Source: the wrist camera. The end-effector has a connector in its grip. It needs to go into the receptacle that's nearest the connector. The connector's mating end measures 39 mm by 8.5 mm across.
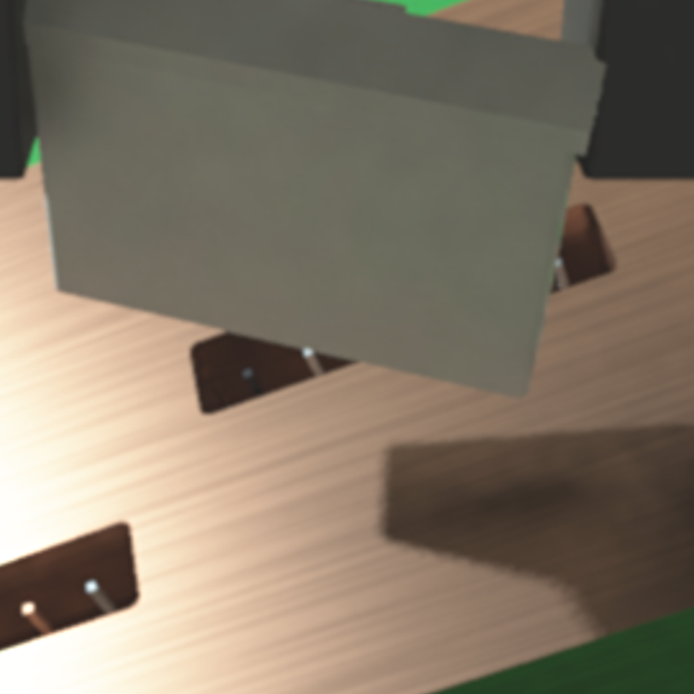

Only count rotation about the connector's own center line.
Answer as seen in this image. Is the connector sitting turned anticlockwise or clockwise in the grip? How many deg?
Clockwise, 17°
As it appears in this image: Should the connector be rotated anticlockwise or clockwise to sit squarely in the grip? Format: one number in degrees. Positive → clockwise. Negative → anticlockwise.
-17
